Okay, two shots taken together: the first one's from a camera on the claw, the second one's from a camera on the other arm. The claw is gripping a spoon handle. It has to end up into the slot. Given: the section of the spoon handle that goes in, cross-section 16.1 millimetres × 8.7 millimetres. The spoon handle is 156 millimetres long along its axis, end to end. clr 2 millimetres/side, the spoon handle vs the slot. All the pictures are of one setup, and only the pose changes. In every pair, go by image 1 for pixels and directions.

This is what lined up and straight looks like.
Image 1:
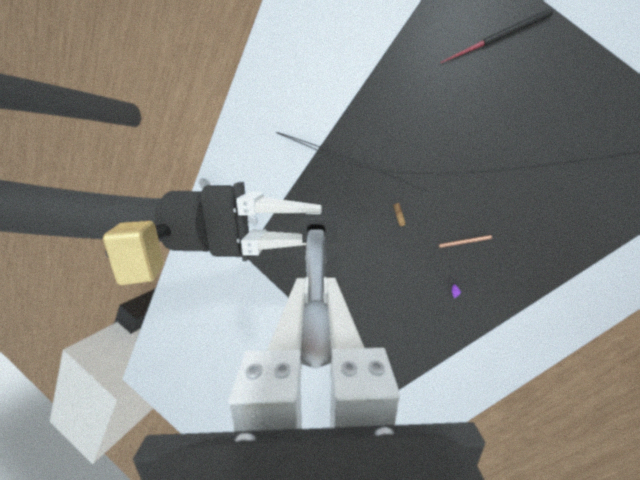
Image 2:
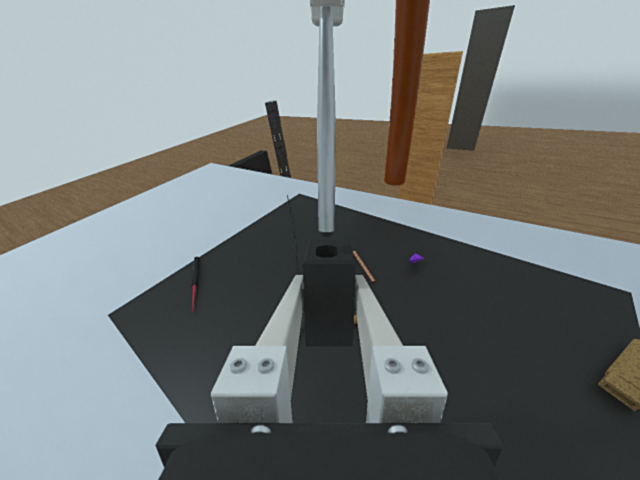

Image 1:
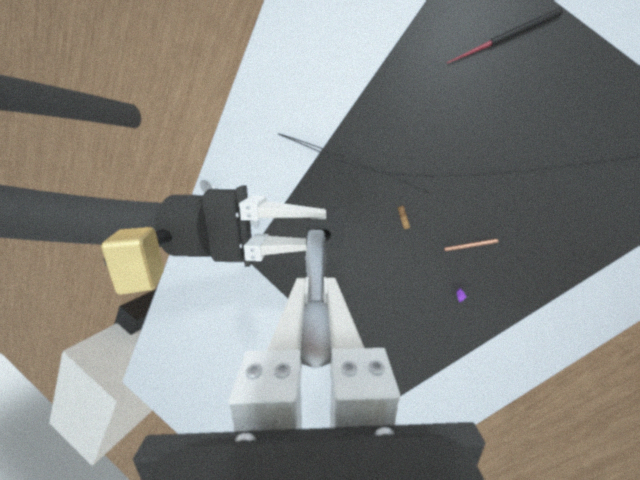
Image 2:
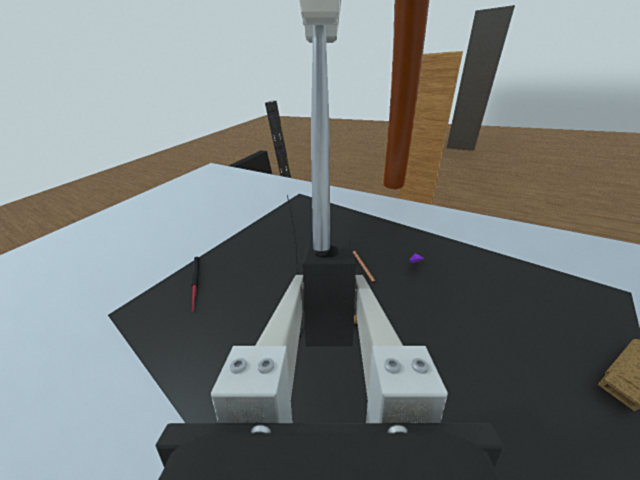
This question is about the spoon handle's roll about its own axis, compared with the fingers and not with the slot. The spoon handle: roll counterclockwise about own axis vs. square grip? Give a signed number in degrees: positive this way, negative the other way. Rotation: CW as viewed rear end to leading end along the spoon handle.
0
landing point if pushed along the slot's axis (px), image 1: (316, 232)
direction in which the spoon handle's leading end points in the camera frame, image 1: [-0.05, -0.35, 0.94]

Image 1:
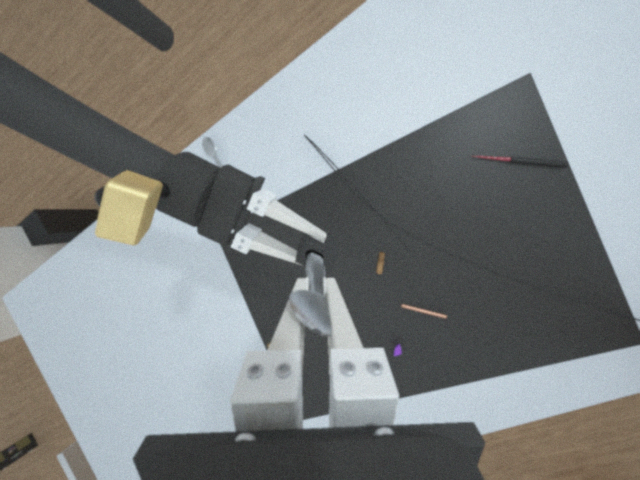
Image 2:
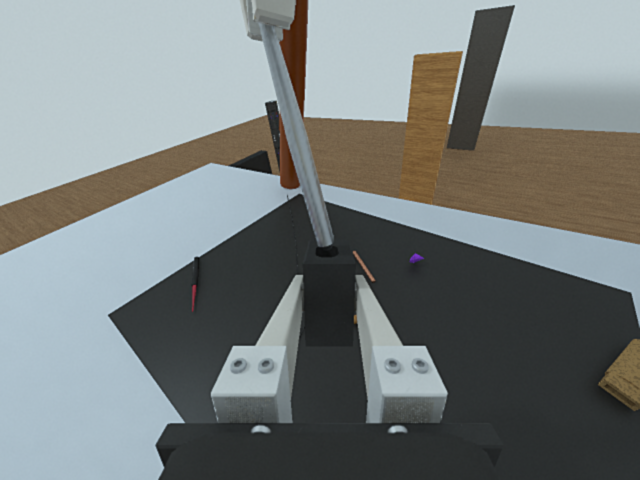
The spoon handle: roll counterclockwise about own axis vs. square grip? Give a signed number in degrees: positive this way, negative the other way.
-28
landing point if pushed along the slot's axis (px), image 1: (315, 257)
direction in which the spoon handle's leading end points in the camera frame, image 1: [-0.06, -0.09, 0.99]

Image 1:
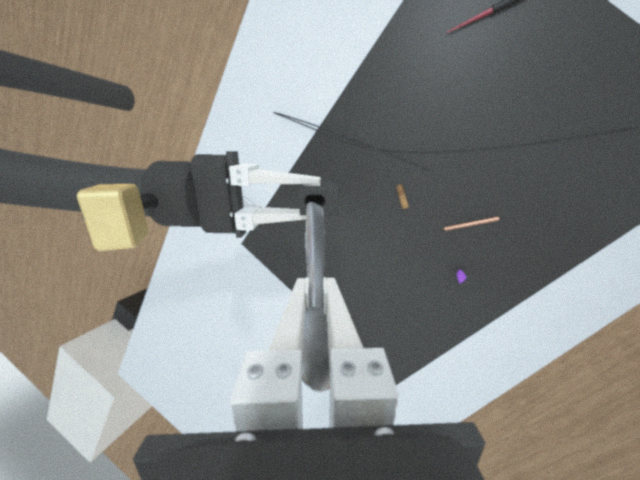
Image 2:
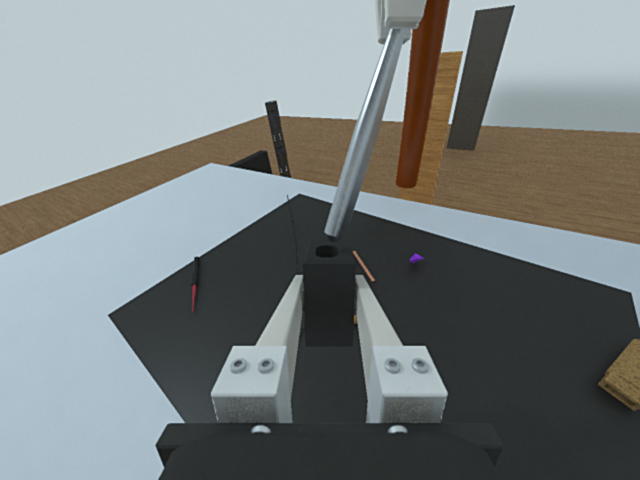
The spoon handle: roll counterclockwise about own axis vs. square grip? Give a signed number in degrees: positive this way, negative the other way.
-31
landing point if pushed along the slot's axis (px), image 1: (315, 204)
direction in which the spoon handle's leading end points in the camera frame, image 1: [-0.05, -0.59, 0.80]

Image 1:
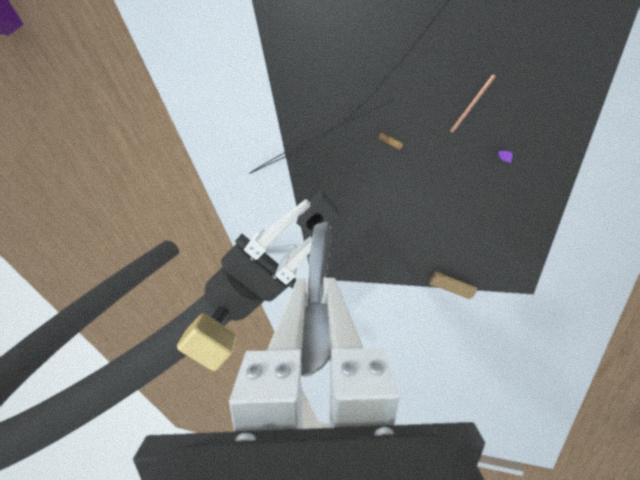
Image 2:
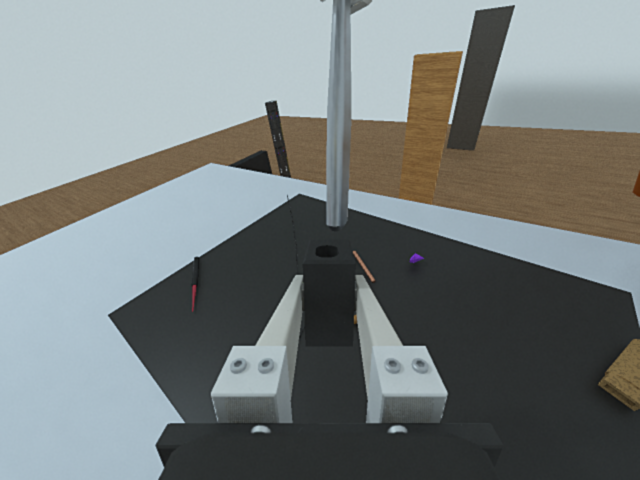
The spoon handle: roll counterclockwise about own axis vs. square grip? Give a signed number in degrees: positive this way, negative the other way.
19
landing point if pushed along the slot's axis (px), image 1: (322, 222)
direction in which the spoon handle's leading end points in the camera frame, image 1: [0.01, -0.42, 0.91]
